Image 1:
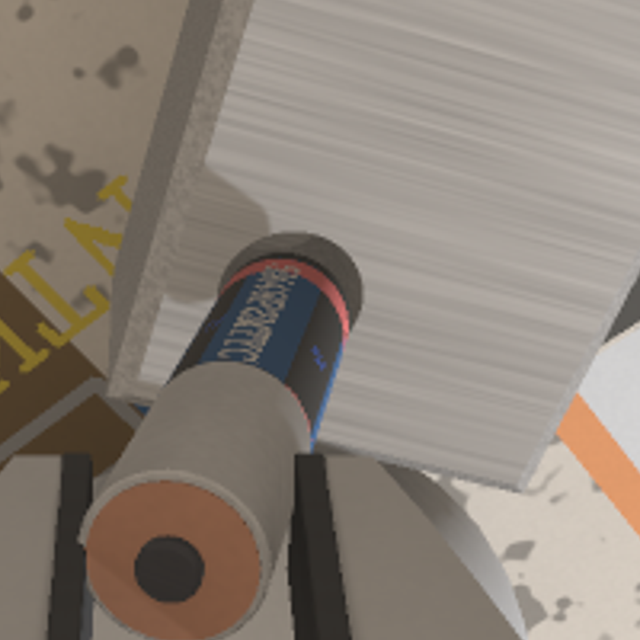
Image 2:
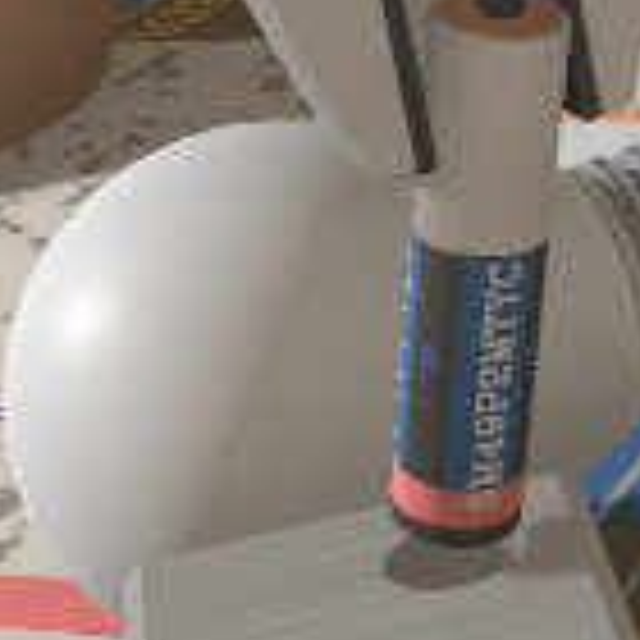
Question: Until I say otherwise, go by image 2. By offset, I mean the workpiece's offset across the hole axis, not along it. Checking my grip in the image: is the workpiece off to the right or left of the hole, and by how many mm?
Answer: Right, 0.7 mm

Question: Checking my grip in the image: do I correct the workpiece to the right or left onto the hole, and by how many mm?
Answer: Left, 0.7 mm

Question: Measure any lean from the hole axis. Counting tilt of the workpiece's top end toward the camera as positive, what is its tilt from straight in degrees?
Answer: 7°

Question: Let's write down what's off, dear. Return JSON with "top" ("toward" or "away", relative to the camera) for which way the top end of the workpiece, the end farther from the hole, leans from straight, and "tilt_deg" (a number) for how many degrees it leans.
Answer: {"top": "toward", "tilt_deg": 7}

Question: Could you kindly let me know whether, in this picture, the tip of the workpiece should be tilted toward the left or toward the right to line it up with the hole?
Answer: The tip should be tilted toward the right.
